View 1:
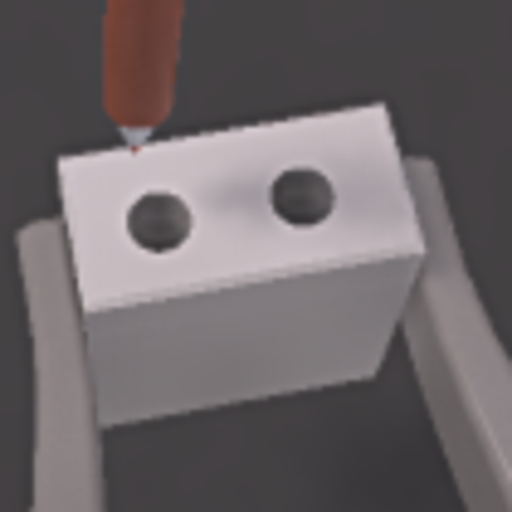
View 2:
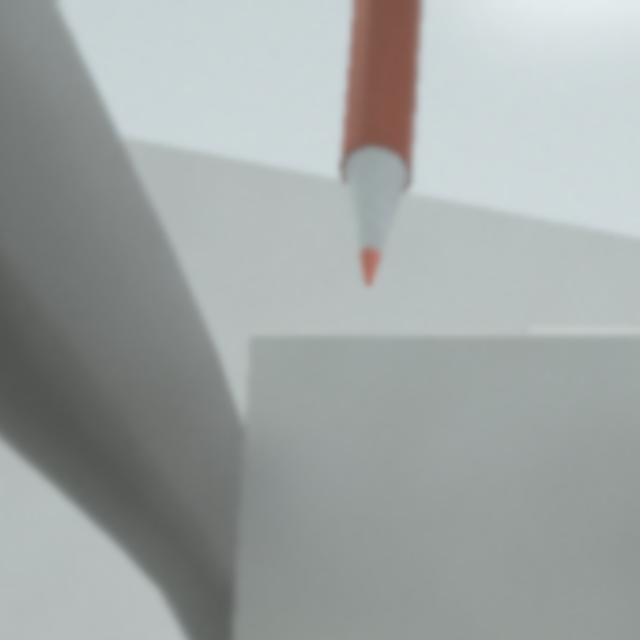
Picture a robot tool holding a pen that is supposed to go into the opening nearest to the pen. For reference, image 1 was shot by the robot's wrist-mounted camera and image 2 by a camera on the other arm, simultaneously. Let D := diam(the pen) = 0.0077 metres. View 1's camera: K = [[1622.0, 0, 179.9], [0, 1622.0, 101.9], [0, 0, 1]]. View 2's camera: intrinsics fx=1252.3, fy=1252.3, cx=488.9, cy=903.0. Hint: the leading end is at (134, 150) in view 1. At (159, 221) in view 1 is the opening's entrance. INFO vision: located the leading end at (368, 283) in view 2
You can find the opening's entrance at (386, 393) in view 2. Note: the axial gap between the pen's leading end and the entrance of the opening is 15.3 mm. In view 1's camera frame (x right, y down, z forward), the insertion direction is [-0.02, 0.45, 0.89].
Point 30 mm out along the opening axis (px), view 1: (160, 118)
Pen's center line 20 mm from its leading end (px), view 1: (139, 72)
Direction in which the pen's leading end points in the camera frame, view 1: [-0.05, 0.45, 0.89]
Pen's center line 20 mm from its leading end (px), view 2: (379, 122)
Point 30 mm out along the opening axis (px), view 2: (392, 137)
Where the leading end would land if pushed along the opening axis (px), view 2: (364, 414)
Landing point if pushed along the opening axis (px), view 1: (135, 200)
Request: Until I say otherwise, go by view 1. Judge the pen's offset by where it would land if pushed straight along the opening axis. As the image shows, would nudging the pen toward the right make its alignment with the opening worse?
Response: No
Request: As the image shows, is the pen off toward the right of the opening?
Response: No
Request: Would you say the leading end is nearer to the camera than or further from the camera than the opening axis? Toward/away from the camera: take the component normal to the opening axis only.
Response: Further
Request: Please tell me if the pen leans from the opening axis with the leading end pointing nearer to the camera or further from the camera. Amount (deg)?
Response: 0°
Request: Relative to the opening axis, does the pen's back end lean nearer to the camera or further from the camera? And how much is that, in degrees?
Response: 0°
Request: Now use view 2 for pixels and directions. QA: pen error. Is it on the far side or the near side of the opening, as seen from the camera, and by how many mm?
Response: Far side, 3.7 mm
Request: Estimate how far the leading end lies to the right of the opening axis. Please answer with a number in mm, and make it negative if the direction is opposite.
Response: -2.1
